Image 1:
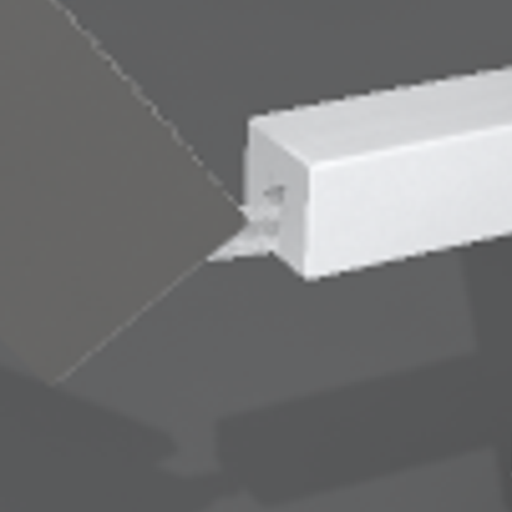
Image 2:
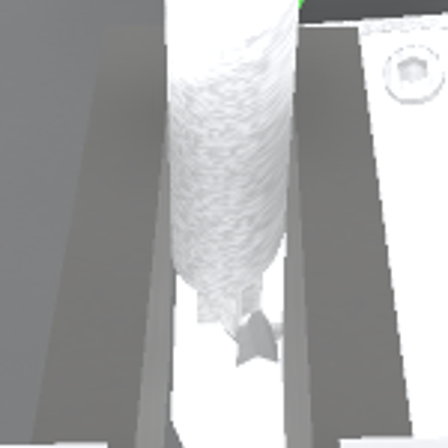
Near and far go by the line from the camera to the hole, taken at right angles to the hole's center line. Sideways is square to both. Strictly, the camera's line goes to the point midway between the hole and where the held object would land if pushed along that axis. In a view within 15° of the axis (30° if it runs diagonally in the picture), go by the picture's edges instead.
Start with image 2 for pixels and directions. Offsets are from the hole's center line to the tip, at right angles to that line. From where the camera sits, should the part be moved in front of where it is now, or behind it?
in front
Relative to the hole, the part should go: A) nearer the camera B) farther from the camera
A
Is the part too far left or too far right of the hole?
left
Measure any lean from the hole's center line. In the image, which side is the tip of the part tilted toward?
Left
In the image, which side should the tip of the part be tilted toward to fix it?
Right
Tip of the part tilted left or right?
Left
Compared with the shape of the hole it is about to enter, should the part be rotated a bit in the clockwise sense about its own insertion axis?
No
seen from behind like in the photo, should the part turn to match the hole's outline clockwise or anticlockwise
anticlockwise
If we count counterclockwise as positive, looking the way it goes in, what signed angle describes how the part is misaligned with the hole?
-23°
